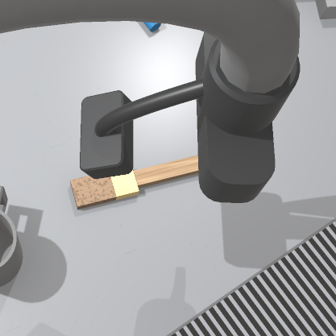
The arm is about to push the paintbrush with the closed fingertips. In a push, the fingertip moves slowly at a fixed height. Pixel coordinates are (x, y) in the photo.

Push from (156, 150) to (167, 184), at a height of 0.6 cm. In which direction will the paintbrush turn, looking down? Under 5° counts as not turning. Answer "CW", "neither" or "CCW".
CW
